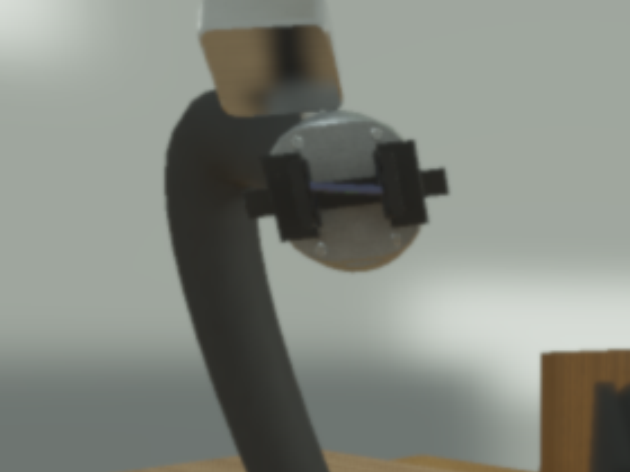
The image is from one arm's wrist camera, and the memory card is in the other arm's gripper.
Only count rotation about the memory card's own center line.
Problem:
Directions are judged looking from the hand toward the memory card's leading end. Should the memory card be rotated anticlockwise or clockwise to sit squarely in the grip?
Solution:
Clockwise

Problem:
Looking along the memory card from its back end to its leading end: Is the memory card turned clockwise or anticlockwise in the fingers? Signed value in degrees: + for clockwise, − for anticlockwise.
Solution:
-9
